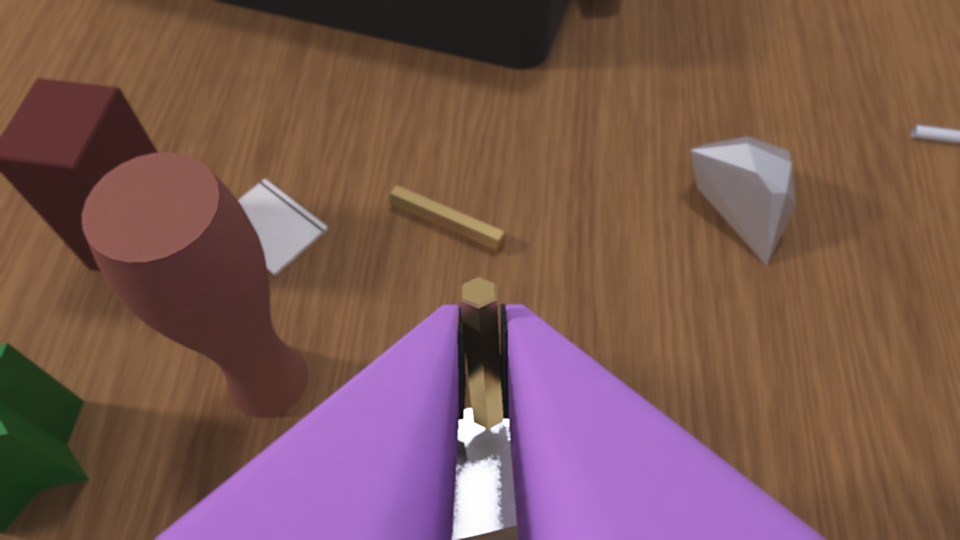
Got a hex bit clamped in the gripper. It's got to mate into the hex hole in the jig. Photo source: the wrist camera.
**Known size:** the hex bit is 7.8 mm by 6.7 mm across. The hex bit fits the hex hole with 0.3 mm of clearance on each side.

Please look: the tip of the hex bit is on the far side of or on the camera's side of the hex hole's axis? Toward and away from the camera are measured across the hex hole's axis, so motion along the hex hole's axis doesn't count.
Far side
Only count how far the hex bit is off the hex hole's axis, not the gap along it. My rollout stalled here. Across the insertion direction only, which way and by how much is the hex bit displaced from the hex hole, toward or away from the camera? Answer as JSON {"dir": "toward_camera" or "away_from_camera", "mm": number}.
{"dir": "away_from_camera", "mm": 5.0}
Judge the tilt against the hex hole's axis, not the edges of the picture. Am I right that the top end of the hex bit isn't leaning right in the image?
Yes
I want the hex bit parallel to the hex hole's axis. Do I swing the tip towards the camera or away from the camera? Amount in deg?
Away, 13°
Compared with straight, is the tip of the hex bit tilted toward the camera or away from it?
The tip is tilted 13° toward the camera.
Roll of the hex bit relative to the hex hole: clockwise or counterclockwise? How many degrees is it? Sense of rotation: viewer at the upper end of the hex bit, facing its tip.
Clockwise, 12°
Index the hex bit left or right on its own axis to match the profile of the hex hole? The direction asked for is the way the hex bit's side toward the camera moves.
Right
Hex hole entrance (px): (450, 454)
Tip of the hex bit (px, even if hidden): (488, 416)
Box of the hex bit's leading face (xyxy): [475, 404, 501, 428]
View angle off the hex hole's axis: 17°
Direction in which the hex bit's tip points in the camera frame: [0.05, 0.69, 0.72]
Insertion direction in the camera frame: [0.01, 0.51, 0.86]
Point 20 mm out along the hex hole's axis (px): (446, 426)
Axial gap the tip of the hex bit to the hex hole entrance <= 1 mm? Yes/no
No
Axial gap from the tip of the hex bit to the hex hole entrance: 10.1 mm
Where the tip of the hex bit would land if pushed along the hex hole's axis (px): (488, 430)
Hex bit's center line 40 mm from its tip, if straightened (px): (488, 340)
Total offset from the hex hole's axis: 10.4 mm
